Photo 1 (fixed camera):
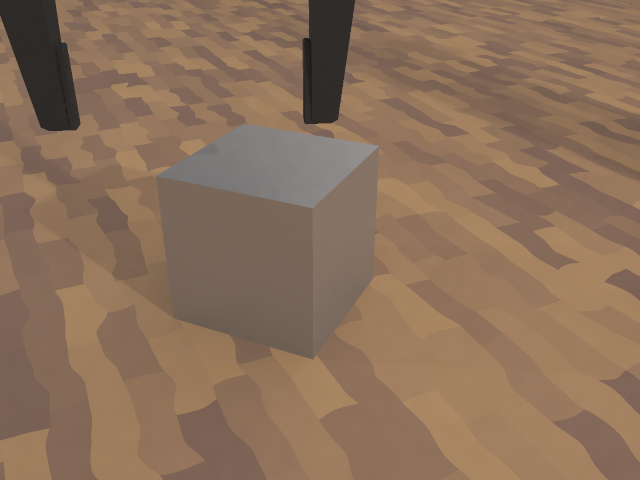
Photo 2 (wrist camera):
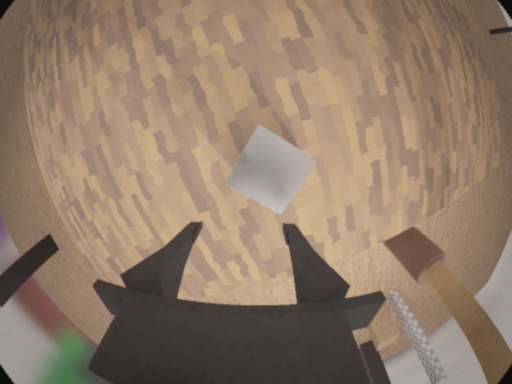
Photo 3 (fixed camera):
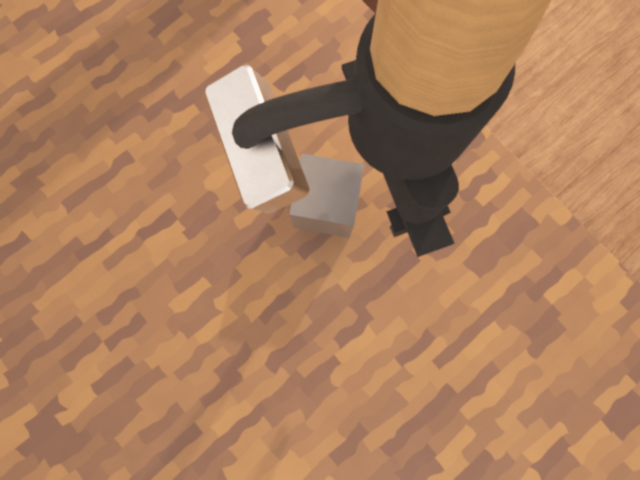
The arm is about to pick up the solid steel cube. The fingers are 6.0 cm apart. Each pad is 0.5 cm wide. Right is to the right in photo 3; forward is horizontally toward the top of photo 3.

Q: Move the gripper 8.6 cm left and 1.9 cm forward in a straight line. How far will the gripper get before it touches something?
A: All the way
